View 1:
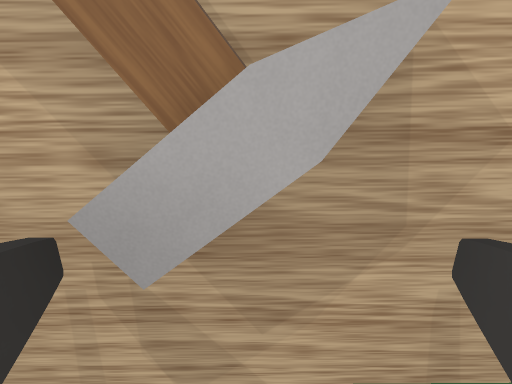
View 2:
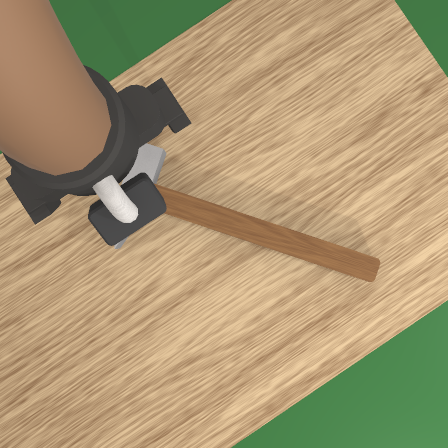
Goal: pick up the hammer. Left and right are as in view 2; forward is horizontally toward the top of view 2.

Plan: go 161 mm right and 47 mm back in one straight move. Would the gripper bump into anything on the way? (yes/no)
yes
